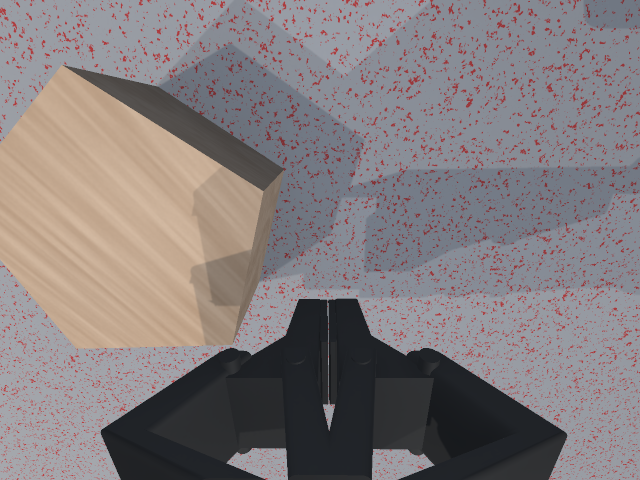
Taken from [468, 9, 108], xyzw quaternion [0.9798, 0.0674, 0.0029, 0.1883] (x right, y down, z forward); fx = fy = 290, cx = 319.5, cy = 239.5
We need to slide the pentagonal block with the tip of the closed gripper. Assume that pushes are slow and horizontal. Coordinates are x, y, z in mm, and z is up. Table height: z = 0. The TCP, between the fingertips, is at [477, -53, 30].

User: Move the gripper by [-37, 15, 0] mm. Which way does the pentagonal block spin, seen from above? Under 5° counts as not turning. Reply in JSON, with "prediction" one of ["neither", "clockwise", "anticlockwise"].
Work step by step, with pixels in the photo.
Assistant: The push goes from [328, 328] to [216, 274].
In the photo, it goes mostly left.
The center of mass is at [159, 223]. Projected to the push's height, it's at [139, 235].
The push's line passes through the center of mass.
Pushing left, through the center of mass, slides it with almost no turn.
Answer: {"prediction": "neither"}
